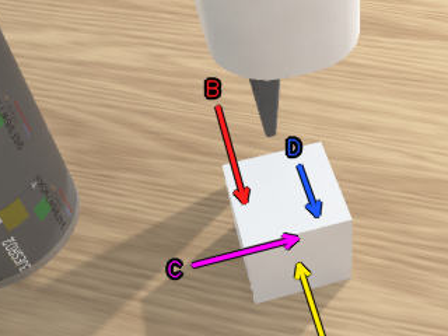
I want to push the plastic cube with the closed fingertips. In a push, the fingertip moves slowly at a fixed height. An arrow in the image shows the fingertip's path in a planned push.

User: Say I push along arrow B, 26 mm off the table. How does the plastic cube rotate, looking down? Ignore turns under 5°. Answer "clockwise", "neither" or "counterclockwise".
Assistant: counterclockwise
